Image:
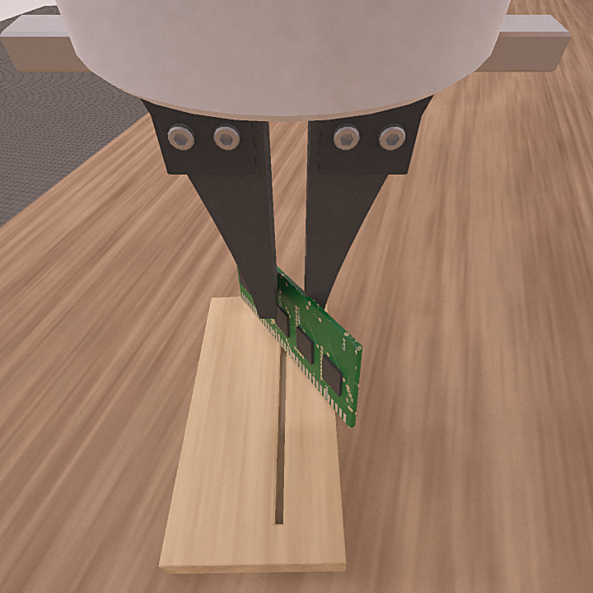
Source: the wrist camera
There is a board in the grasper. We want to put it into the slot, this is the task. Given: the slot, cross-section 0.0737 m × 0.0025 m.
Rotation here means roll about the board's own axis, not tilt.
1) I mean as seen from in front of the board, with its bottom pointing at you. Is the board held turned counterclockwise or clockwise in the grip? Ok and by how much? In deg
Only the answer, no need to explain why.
Clockwise, 31°
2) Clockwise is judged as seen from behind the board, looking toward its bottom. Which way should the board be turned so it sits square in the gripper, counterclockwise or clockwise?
Clockwise
